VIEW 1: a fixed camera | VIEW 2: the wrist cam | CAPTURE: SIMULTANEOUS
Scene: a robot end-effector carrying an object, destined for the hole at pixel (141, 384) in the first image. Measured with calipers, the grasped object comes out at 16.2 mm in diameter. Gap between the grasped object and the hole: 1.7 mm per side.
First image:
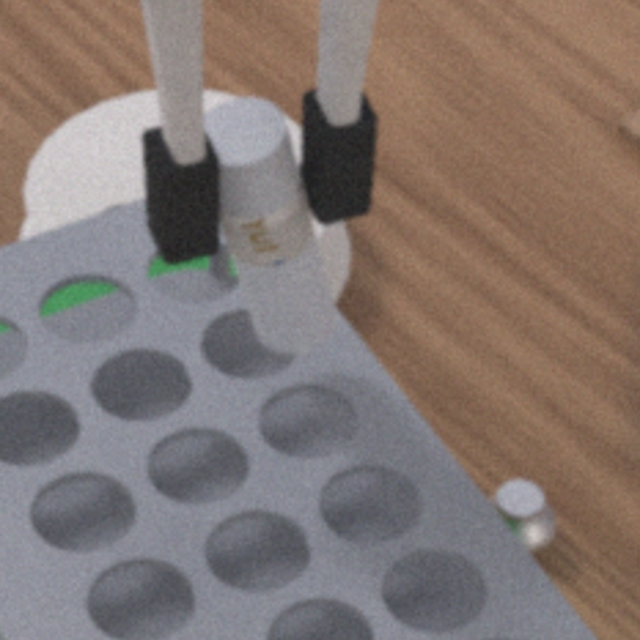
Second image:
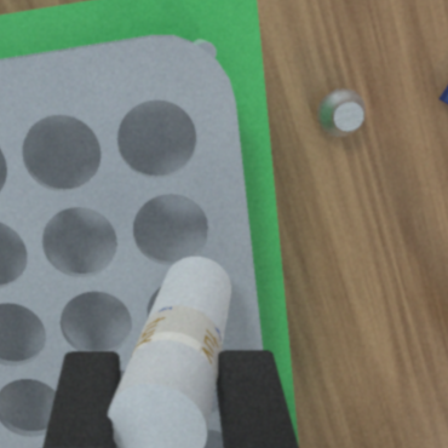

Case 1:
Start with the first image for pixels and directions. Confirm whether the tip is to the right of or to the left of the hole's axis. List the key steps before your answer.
Tip at x=296, y=324, hole at x=141, y=384
Gap along the axis ≈ 12.1 mm
Pushed straight in, it lands at x=297, y=368
Its miss has a component of 156.6 px to the right
Scale that way ≈ 5.1 px/mm
Offset = 156.6 / 5.1 = 30.7 mm
So: right
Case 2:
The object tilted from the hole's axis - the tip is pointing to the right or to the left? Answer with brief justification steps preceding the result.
Tip at x=296, y=324
50 mm back along its center line: x=241, y=135
If it were straight, that would be at x=293, y=116
The difference has a component of 53.4 px to the left
At about 5.8 px/mm, that's 53.4 / 5.8 = 9.2 mm
Its rear end leans asin(9.2 / 50) = 11° that way, so its tip points to the right
So: right
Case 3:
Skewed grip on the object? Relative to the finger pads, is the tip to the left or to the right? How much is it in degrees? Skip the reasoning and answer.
right, 11 degrees
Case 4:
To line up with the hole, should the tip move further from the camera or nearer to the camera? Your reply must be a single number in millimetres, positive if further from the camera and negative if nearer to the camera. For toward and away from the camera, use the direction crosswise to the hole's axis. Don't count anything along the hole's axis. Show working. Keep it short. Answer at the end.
The first image: tip at x=296, y=324, hole at x=141, y=384
The second image: tip at x=198, y=285, hole at x=79, y=242
Let g be the gap along the axis, d the offset away from the first image's camera, and s the offset to the right in the first image
s ≈ 30.7 mm
In the first image it looks 9.2 mm out along the axis: 0.69 g + 0.72 d - 0.04 s = 9.2
In the second image it looks 0.5 mm out along the axis: 0.39 g - 0.92 d - 0.06 s = 0.5
Solving: g = 12.3 mm, d = 2.7 mm
So: -2.7
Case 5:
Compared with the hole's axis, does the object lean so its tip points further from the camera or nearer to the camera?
further
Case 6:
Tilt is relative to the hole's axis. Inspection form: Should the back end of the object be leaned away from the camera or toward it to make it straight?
The back end should be leaned 4° away from the camera.
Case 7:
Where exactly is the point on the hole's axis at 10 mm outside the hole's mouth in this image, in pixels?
x=137, y=348
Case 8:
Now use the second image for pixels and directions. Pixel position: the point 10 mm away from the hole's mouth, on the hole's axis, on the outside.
x=74, y=258
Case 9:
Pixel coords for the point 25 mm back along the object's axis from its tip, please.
x=182, y=340
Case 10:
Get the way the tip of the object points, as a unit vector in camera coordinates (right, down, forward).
[0.21, -0.29, 0.93]
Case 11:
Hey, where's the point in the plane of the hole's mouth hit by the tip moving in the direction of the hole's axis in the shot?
x=195, y=265
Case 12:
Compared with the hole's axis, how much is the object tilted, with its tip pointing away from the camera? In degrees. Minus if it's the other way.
-2
